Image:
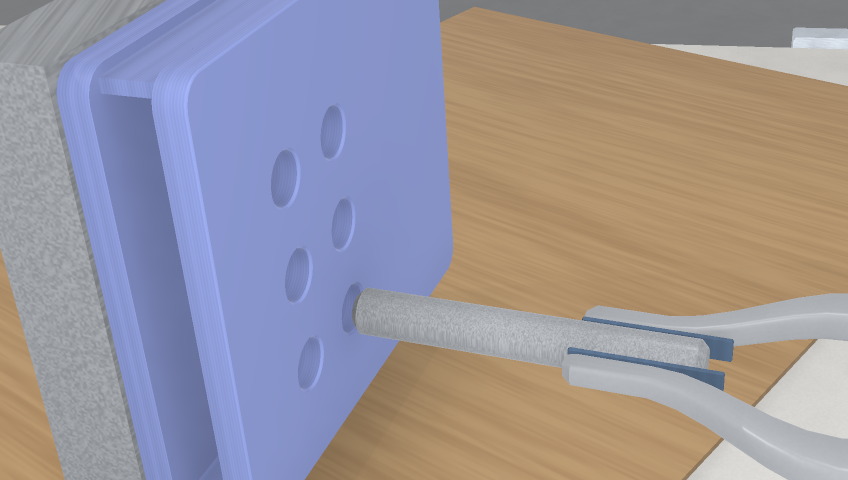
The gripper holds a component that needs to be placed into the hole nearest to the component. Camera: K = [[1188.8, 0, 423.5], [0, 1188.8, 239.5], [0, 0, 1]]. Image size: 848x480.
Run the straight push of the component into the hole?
Yes. It's lined up and straight, so push it straight in.
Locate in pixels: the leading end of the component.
x=358, y=309
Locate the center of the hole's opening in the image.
x=353, y=308
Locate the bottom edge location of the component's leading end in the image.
x=356, y=325
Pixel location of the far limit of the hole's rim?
x=362, y=310
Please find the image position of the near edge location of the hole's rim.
x=343, y=307
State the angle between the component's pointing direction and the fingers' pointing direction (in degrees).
0°
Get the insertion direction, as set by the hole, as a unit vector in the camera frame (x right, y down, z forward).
[-0.93, -0.13, 0.34]
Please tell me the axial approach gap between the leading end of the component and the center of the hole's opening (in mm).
1.3 mm
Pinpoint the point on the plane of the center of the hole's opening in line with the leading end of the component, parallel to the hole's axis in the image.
x=353, y=308
